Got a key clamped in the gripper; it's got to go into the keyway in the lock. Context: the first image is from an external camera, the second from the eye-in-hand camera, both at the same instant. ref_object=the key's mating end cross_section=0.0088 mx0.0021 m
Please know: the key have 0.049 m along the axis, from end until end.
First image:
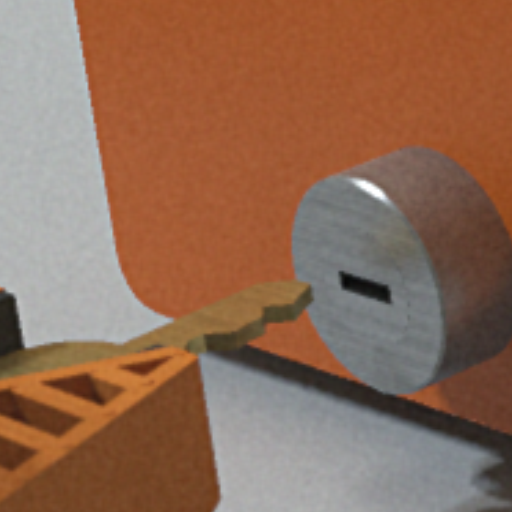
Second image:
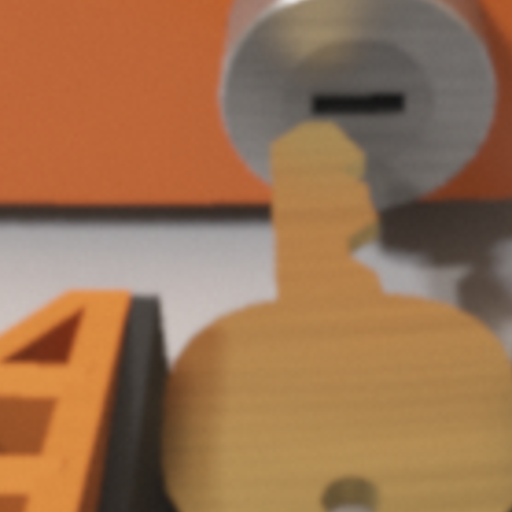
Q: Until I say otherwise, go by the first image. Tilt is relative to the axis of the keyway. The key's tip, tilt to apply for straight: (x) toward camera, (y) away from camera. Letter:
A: x
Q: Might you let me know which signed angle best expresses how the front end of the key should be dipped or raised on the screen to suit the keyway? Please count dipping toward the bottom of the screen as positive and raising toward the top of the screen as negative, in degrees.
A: +1.5°
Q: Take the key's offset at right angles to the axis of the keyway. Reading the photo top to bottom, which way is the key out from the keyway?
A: Toward the top
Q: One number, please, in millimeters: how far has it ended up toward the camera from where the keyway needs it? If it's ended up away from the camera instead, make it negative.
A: -3.1 mm
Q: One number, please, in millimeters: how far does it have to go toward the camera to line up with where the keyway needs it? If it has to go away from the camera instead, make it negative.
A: +3.1 mm
